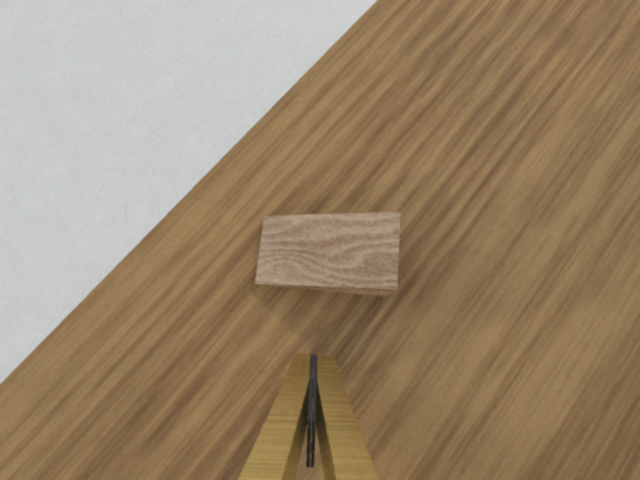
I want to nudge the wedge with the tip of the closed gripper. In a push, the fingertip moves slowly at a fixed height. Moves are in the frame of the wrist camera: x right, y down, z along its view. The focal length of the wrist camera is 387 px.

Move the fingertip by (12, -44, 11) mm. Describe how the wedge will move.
It slides along with almost no turn.
